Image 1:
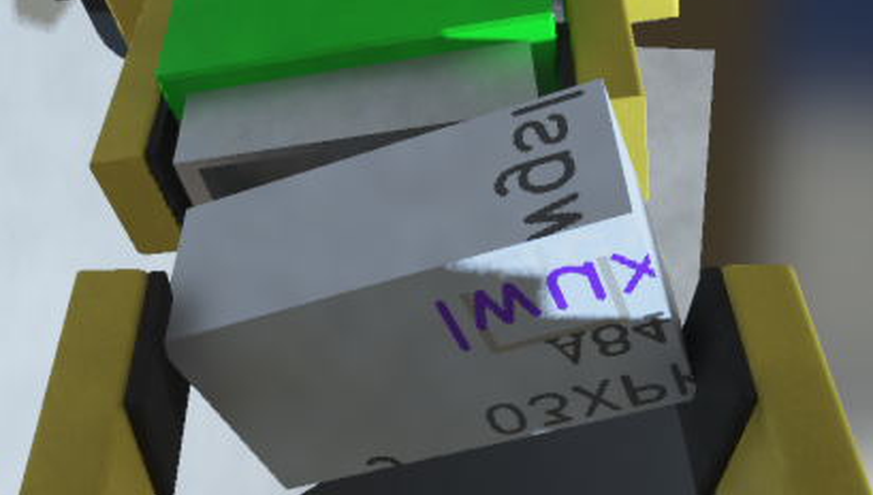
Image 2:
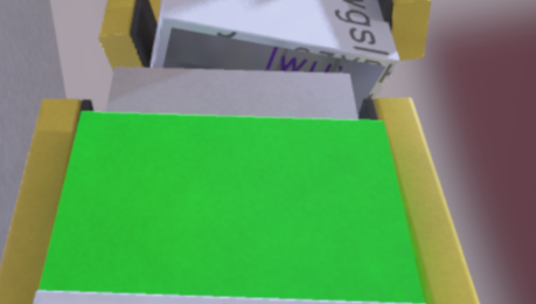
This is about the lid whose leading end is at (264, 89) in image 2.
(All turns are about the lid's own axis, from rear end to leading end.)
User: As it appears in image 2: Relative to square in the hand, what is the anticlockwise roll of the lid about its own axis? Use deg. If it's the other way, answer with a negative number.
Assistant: -23
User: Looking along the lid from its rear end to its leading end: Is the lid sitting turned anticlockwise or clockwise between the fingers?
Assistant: Anticlockwise
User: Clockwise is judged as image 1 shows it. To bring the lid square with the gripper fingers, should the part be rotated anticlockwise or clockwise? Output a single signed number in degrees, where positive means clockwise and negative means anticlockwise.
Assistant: 23
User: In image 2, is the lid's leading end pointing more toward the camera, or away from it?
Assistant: Toward
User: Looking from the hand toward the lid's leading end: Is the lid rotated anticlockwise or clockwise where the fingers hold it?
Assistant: Anticlockwise
